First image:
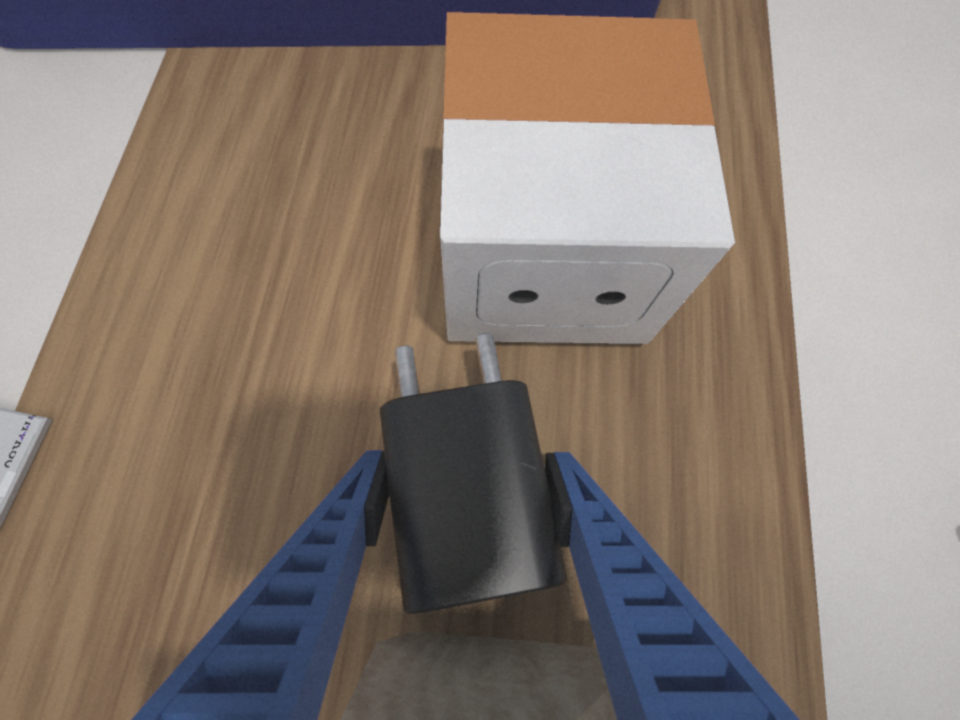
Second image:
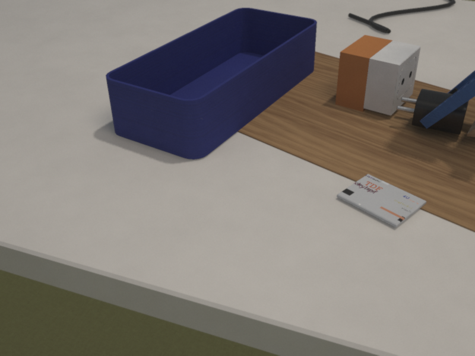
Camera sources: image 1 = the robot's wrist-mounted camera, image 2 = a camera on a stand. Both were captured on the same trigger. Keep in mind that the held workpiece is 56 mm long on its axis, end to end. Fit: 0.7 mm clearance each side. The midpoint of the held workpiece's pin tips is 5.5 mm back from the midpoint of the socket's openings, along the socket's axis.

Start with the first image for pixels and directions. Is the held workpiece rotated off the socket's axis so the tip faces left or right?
left
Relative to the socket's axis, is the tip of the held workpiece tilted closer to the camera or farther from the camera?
closer
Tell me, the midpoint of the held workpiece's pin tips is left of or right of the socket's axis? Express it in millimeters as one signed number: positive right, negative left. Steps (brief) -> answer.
Tip at (443, 341), socket at (567, 297)
Gap along the axis ≈ 5.5 mm
Pushed straight in, it lands at (444, 320)
Its miss has a component of 122.5 px left
Scale that way ≈ 4.4 px/mm
Offset = 122.5 / 4.4 = 27.8 mm
Answer: -27.8
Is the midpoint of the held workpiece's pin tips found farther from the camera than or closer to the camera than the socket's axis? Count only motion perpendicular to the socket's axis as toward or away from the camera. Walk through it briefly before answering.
The first image: tip at (443, 341), socket at (567, 297)
The second image: tip at (399, 103), socket at (406, 78)
Let g be the gap along the axis, d the offset away from the first image's camera, and s the offset to the right in the first image
s ≈ -27.8 mm
In the first image it looks 8.2 mm out along the axis: 0.9 g + 0.44 d + 0.06 s = 8.2
In the second image it looks 22.9 mm across the axis (down is positive): 0.88 d - 0.47 s = 22.9
Solving: g = 5.5 mm, d = 11.2 mm
Answer: farther
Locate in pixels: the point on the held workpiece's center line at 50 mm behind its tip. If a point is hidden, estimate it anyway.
(480, 565)
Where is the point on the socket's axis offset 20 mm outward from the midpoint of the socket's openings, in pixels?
(571, 385)
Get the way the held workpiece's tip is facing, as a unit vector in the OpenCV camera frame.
[-0.17, -0.93, 0.32]
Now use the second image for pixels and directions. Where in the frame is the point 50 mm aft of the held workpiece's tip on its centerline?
(457, 114)
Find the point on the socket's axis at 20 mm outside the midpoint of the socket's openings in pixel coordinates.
(428, 83)
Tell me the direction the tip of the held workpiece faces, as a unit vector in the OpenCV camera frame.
[-0.91, -0.24, 0.35]
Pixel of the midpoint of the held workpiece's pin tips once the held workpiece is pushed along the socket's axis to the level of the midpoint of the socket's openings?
(393, 101)
